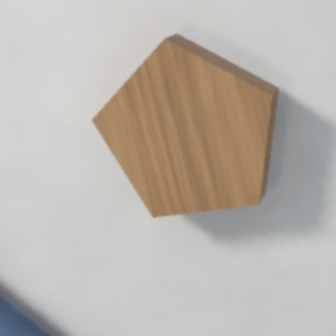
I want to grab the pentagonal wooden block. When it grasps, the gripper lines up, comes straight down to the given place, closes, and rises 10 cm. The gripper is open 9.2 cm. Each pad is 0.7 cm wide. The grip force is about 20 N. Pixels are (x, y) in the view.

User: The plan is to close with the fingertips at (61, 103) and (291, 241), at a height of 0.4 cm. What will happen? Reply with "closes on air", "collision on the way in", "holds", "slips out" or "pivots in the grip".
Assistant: slips out
